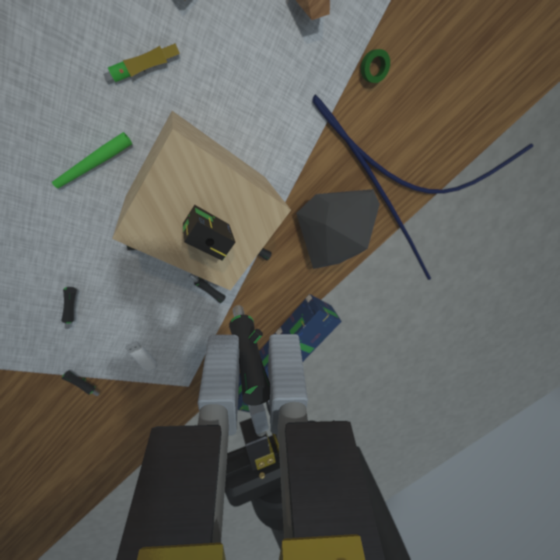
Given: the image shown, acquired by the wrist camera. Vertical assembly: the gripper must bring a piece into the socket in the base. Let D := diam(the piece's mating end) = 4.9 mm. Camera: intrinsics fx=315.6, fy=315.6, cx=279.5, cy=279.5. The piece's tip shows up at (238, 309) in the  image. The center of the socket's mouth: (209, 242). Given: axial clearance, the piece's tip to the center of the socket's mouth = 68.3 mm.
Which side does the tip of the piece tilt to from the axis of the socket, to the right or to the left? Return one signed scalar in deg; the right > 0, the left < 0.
1
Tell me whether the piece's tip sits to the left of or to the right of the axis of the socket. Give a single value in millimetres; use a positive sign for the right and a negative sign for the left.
6.1
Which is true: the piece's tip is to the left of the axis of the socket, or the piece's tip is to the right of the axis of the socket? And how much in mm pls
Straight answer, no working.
Right, 6.1 mm
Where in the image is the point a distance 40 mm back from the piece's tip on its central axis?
(254, 378)
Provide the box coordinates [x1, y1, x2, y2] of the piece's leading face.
[232, 305, 243, 313]
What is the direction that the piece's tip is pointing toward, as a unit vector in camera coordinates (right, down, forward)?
[-0.25, -0.56, 0.79]
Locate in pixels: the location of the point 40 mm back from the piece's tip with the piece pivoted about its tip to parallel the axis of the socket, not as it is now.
(256, 378)
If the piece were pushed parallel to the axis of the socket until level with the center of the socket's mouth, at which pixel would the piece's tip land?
(219, 241)
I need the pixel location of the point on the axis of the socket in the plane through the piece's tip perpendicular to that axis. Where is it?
(224, 311)
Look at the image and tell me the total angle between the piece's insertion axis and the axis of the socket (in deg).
1 degree
